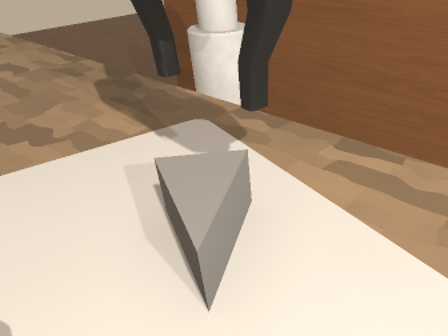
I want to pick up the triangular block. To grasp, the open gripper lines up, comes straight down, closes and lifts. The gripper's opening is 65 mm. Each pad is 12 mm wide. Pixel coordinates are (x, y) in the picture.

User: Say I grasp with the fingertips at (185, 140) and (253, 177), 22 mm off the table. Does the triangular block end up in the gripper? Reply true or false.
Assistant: false
